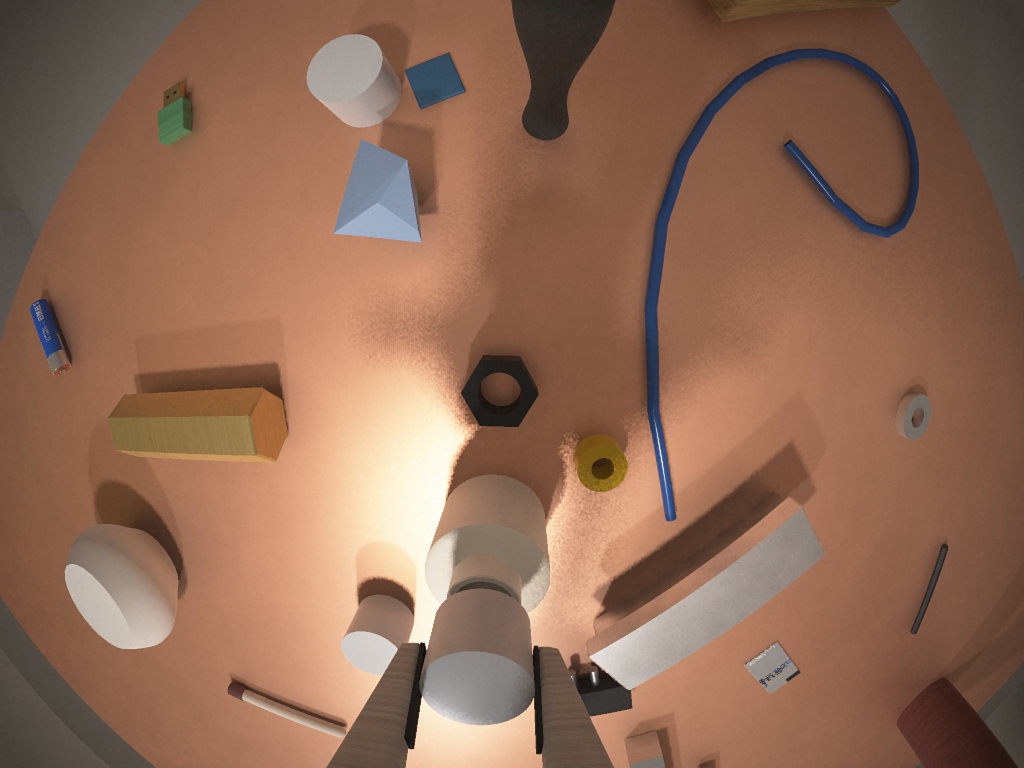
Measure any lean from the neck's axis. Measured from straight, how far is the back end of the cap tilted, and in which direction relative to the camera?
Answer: 4°, toward the camera
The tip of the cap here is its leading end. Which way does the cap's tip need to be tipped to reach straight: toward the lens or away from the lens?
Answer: Toward the lens, by 4°.
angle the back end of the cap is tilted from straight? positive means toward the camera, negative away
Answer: +4°
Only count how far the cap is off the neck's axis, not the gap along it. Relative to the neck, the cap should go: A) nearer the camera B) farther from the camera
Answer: A
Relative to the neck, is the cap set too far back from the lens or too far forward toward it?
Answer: Too far back from the lens, 1.3 mm.
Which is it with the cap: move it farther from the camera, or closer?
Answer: Move it closer to the camera, 1.3 mm.
